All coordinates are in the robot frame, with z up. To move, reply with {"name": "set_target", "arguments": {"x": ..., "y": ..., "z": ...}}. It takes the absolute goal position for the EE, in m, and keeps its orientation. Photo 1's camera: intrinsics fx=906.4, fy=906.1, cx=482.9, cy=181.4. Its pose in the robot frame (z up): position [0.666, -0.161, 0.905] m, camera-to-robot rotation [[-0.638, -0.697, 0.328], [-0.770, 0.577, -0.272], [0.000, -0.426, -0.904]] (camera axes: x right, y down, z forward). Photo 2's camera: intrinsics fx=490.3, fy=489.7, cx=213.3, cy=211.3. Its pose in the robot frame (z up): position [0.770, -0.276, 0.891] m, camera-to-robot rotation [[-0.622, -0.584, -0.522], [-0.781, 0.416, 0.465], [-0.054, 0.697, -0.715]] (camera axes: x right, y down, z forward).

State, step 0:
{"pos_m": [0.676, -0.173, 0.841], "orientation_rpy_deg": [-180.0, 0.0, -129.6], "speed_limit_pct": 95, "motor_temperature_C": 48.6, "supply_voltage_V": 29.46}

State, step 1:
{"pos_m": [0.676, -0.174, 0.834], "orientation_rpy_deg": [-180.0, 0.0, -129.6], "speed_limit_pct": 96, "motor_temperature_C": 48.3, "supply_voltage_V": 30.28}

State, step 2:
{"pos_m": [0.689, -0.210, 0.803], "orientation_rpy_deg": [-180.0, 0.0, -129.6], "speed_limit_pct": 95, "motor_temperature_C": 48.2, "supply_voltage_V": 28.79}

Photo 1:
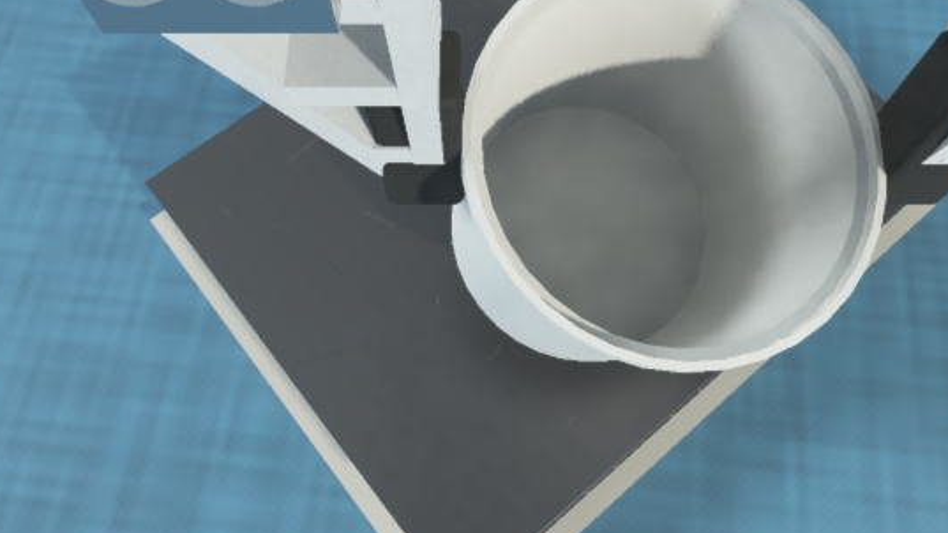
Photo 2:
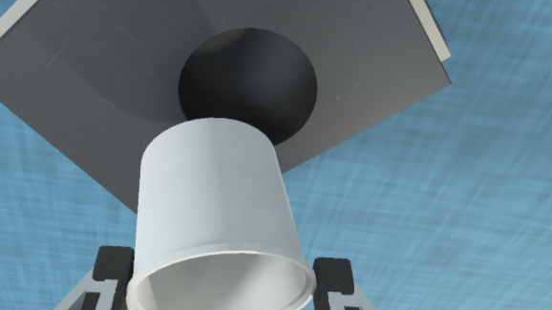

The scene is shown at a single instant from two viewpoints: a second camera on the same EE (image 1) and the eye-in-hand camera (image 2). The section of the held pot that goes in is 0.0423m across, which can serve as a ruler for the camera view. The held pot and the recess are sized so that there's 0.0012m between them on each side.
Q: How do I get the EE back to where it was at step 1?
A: {"name": "set_target", "arguments": {"x": 0.676, "y": -0.174, "z": 0.834}}
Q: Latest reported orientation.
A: [-180.0, 0.0, -129.6]
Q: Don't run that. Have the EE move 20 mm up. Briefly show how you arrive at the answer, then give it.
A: Now at [0.689, -0.210, 0.803]
Move by [0.000, 0.000, 0.020]
x: 0.689 + 0.000 = 0.689
y: -0.210 + 0.000 = -0.210
z: 0.803 + 0.020 = 0.823
Answer: {"name": "set_target", "arguments": {"x": 0.689, "y": -0.210, "z": 0.823}}
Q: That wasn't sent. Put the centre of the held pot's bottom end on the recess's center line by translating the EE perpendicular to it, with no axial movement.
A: {"name": "set_target", "arguments": {"x": 0.693, "y": -0.228, "z": 0.803}}
